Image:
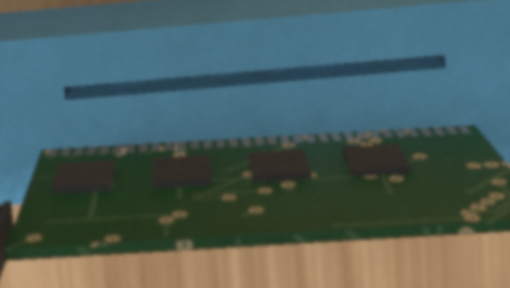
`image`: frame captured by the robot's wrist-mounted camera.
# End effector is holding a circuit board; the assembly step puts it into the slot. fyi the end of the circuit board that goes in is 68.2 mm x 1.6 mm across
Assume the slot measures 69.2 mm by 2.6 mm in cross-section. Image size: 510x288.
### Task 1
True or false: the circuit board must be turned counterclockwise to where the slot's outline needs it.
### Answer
True

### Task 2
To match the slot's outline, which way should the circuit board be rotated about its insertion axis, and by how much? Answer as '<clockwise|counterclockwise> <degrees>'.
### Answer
counterclockwise 2

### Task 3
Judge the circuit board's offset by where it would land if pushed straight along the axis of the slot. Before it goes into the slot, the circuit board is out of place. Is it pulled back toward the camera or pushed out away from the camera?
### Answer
Pushed out

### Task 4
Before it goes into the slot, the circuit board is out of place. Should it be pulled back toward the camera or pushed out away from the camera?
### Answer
Pulled back

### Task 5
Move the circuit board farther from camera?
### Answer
No

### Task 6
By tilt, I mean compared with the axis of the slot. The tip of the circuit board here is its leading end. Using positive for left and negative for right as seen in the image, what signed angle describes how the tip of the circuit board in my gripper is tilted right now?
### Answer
2°
